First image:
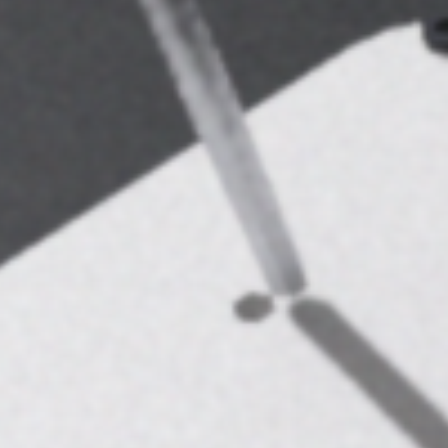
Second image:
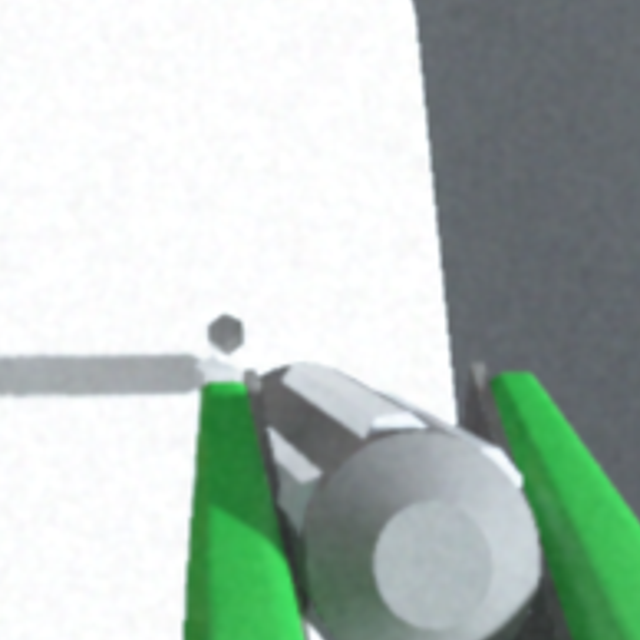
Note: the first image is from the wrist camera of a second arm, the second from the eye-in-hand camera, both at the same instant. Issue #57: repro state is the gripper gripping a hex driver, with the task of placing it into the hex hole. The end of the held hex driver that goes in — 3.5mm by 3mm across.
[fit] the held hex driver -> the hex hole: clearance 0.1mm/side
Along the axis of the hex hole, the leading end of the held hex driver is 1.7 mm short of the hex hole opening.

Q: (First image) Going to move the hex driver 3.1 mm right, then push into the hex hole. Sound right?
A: No. That move goes the wrong way. Swing the hex driver's back end 7 degrees right and 5 degrees farther from the camera, pivoting on its tip. Roll it 5 degrees counterclockwise, as seen from its back end. Shift the hex driver 3.1 mm left. Then push it straight in.
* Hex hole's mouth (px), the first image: [253, 307]
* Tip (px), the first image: [289, 284]
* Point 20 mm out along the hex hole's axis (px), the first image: [205, 114]
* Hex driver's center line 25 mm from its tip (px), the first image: [193, 61]
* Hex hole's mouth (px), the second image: [225, 334]
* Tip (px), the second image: [213, 375]
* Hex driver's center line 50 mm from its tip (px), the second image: [289, 441]
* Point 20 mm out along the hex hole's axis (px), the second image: [259, 392]
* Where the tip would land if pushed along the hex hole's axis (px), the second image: [210, 370]
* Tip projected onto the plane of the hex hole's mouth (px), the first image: [293, 299]
